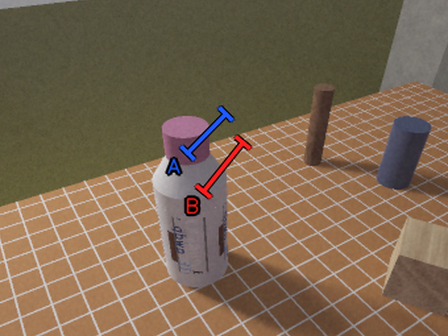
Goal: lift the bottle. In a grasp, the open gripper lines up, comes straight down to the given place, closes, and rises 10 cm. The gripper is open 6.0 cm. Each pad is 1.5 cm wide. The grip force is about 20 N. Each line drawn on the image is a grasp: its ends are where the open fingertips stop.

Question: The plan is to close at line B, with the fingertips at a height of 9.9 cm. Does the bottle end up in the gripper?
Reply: No.
